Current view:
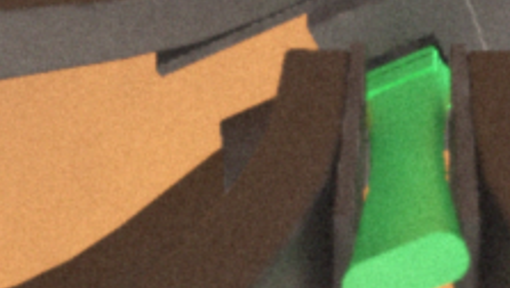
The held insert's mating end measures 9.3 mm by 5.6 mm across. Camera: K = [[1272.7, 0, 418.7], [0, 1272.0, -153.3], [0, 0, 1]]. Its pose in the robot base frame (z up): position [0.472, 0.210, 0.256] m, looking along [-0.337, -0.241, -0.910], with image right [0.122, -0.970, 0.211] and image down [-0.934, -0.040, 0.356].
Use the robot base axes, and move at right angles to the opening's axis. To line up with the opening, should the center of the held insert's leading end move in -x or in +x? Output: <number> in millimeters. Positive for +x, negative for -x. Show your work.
Move right ≈ 0.0 mm, along [0.26, -0.96, 0.12]
Move away from the camera ≈ 0.1 mm, along [-0.96, -0.26, -0.03]
x: 0.0 × 0.26 + 0.1 × -0.96 = -0.1 mm
Final answer: -0.1
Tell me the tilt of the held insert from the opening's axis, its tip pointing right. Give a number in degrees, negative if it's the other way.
+3
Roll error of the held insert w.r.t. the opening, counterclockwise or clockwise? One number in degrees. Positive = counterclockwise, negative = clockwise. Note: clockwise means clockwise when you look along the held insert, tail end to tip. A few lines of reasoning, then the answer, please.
Across its tip, its midline runs from (382, 84) to (434, 62)
Matched to the opening, that would run from (382, 84) to (434, 62)
So it's rolled about 0°
Final answer: 0
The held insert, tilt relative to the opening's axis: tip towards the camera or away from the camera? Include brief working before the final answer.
If it were straight, the held insert would be seen about 35° from end-on
It's seen about 20° from end-on
Its tail end leans 35 - 20 = 15° towards the camera, so its tip points away from the camera
Final answer: away
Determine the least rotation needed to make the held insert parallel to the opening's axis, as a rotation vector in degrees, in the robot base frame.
[7, -13, 2]
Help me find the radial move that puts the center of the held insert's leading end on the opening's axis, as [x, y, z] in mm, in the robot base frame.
[-0.1, 0.0, 0.0]
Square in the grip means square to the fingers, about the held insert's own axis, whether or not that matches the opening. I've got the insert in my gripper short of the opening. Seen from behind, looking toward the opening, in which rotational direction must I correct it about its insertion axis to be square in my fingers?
Clockwise
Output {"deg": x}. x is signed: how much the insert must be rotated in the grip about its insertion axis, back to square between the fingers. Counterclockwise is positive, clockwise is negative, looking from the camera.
{"deg": -24}
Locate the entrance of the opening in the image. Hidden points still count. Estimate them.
(407, 67)
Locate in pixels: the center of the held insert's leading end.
(408, 73)
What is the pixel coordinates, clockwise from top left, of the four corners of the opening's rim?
(362, 63), (433, 34), (451, 70), (381, 99)
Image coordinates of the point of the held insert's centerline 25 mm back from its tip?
(407, 153)
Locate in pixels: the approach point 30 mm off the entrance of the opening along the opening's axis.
(432, 223)
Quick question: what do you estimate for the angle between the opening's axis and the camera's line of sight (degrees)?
34
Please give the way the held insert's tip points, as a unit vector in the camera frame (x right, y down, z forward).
[0.00, -0.17, 0.99]
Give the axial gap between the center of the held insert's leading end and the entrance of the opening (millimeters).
1.6
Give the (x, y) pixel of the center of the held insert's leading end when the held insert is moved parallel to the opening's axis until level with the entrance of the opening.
(407, 66)
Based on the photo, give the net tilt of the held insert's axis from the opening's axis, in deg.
15
